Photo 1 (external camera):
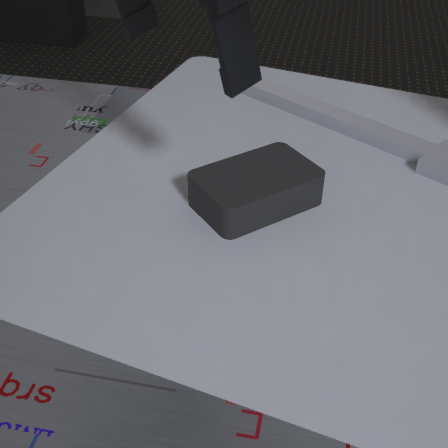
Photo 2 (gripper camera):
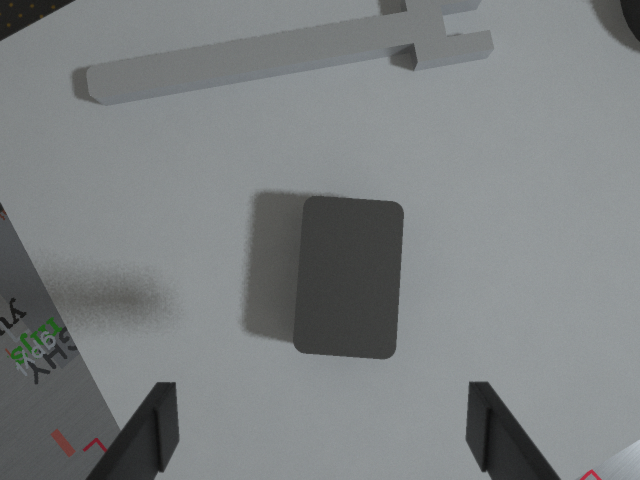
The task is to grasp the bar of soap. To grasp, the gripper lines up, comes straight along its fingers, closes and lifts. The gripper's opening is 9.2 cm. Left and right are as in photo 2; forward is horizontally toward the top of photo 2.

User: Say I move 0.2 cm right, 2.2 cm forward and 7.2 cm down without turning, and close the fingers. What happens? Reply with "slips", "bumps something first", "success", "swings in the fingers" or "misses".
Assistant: misses
